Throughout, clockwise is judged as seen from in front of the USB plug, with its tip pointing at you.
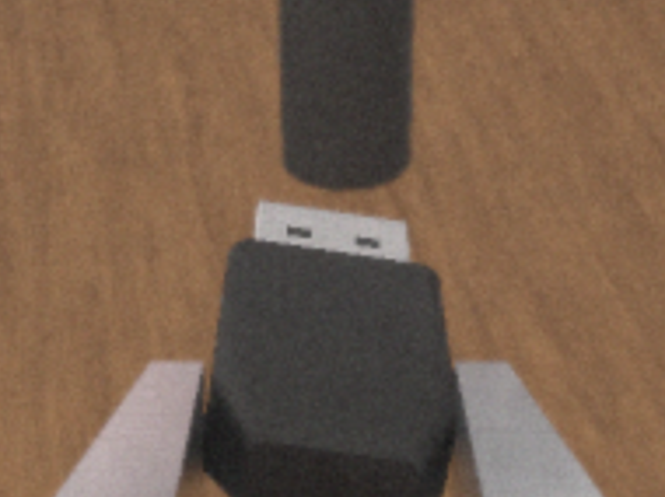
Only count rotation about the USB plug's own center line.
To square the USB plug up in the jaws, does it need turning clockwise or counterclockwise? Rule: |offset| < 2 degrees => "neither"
Clockwise
